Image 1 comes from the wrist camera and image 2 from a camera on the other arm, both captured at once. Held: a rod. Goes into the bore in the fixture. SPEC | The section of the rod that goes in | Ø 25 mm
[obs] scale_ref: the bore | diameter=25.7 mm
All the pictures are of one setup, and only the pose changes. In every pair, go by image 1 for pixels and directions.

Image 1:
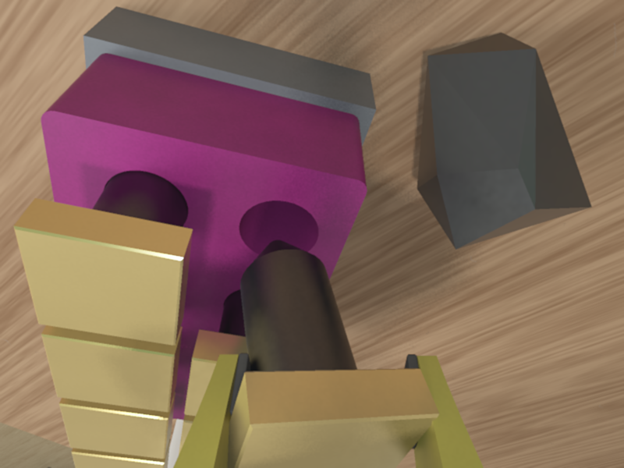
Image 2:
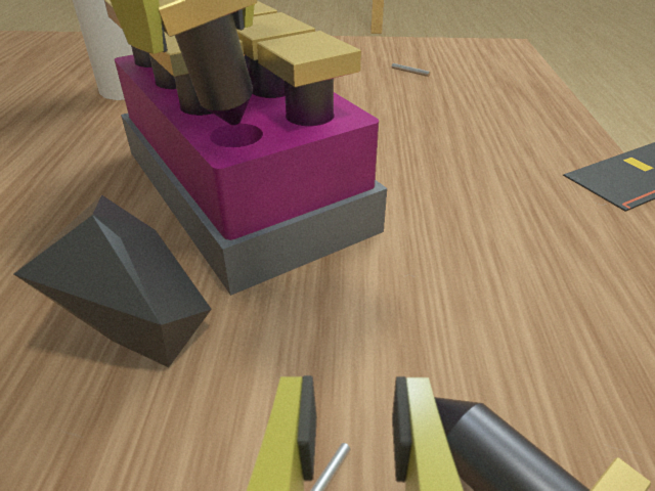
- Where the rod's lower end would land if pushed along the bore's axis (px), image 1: (278, 231)
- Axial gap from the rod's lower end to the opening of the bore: 7 mm

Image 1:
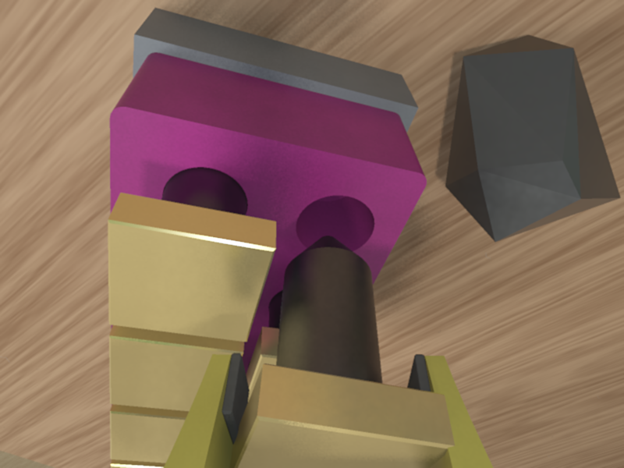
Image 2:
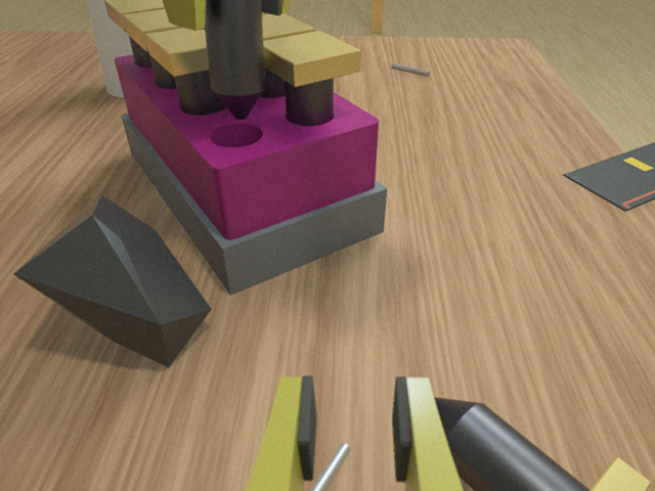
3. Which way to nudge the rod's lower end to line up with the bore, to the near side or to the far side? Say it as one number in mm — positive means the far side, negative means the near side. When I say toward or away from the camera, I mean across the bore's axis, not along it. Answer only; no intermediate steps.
+1
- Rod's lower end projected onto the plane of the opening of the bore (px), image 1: (325, 225)
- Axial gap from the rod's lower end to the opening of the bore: 8 mm

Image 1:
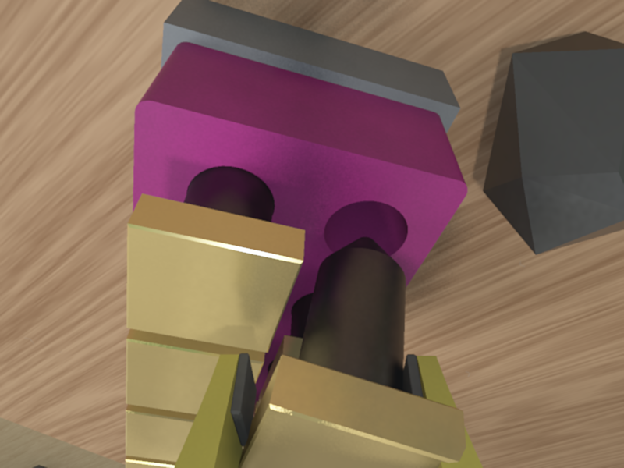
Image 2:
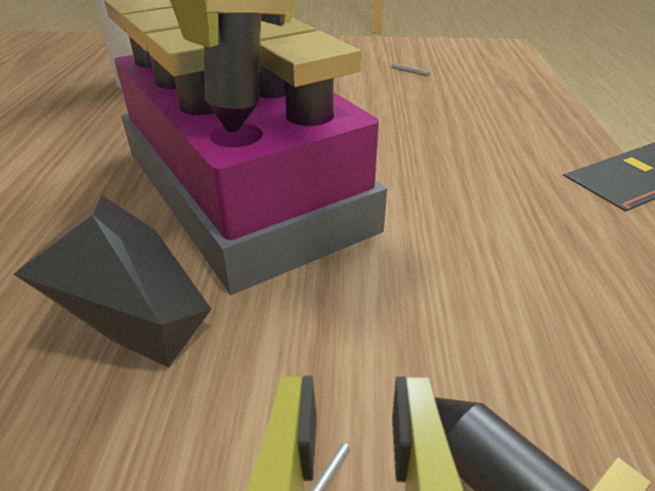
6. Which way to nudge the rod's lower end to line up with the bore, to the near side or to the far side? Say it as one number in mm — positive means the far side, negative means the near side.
-3
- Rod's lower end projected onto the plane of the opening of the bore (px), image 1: (365, 240)
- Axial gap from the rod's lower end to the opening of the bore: 2 mm
